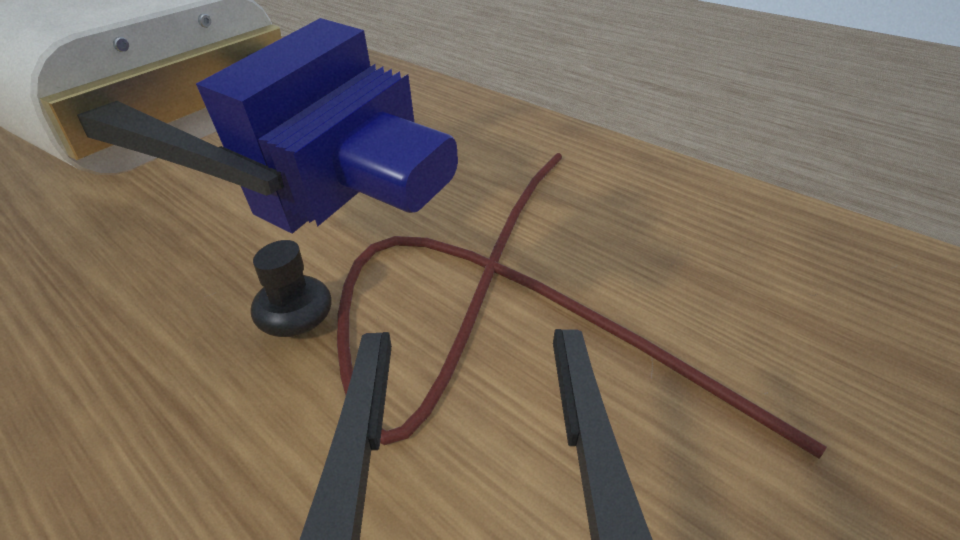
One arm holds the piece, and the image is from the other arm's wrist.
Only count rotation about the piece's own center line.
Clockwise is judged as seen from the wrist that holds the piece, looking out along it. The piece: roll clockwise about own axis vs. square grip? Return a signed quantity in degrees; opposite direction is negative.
7
